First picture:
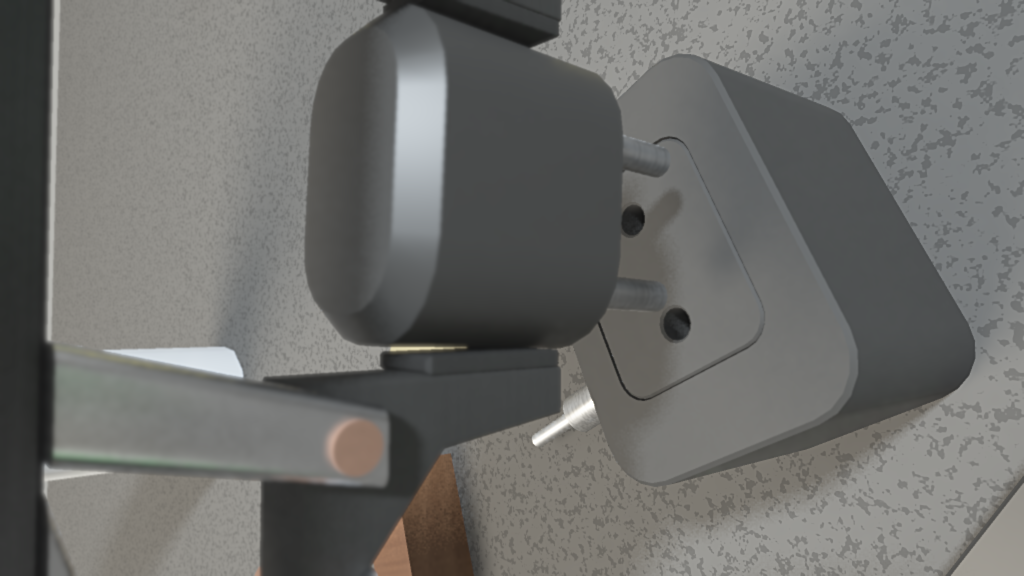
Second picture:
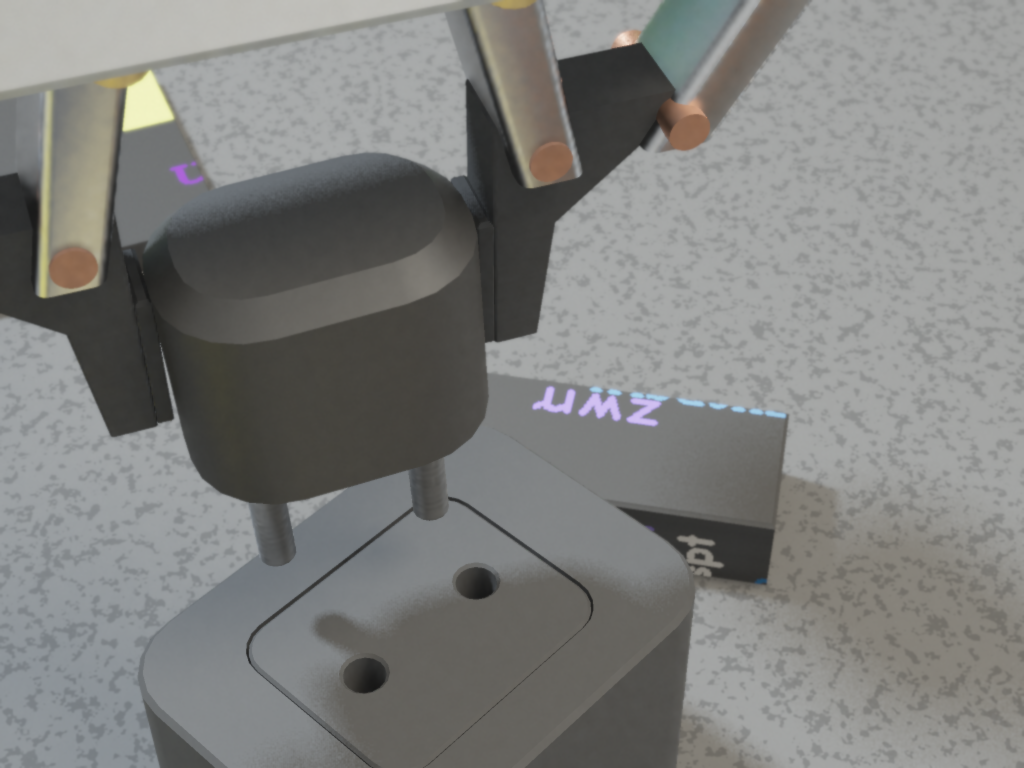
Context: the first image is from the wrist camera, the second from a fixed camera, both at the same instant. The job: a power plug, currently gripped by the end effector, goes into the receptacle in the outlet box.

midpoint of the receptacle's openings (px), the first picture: (652, 270)
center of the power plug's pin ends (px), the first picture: (658, 229)
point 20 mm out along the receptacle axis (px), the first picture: (562, 265)
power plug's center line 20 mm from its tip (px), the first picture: (556, 210)
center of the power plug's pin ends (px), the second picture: (355, 531)
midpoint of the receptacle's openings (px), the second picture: (421, 626)
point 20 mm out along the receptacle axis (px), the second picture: (414, 516)
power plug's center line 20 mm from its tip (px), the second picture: (337, 416)
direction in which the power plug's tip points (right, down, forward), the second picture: [0.04, 0.70, 0.71]
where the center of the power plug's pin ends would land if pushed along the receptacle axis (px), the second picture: (360, 583)
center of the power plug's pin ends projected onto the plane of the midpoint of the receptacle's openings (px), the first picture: (699, 234)
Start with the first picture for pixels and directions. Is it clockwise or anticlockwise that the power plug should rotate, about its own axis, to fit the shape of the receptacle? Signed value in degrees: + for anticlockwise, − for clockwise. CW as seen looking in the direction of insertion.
27
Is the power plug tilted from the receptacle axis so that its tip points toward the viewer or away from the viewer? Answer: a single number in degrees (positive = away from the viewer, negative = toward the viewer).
-1
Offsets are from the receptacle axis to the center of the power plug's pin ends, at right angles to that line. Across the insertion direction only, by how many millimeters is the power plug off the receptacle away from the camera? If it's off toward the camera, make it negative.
-8.1 mm
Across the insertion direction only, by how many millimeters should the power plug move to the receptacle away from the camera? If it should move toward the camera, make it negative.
+8.1 mm
